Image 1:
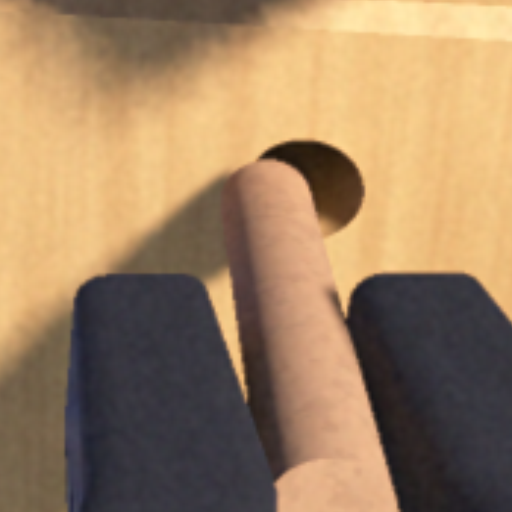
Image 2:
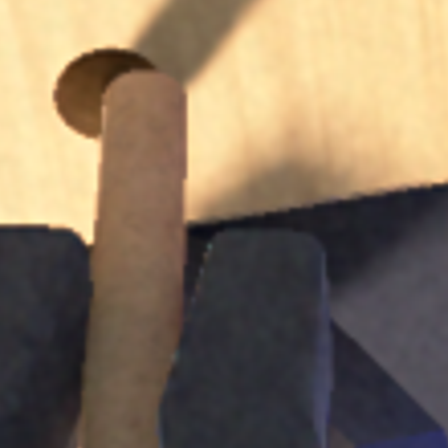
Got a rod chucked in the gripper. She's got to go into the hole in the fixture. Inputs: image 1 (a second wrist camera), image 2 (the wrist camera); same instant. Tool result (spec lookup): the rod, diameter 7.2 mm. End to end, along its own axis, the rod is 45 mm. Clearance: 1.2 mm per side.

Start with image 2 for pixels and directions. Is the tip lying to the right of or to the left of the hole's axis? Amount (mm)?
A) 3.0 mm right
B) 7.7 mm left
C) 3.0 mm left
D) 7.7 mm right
A

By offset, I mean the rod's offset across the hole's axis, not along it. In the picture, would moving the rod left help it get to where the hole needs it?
Yes

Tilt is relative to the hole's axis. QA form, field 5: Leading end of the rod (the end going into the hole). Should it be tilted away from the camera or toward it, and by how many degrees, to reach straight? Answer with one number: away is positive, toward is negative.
8°

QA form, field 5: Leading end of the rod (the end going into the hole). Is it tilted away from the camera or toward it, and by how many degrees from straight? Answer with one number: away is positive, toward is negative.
-8°

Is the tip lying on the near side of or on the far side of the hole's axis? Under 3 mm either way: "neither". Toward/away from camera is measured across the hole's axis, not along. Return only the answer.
neither
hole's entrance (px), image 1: (303, 190)
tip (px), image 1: (265, 201)
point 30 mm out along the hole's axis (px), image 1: (300, 416)
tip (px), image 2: (145, 102)
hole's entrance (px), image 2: (109, 94)
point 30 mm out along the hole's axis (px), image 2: (123, 305)
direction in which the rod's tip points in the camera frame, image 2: [-0.11, -0.60, 0.80]
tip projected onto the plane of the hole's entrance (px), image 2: (144, 88)
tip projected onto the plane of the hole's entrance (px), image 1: (266, 187)
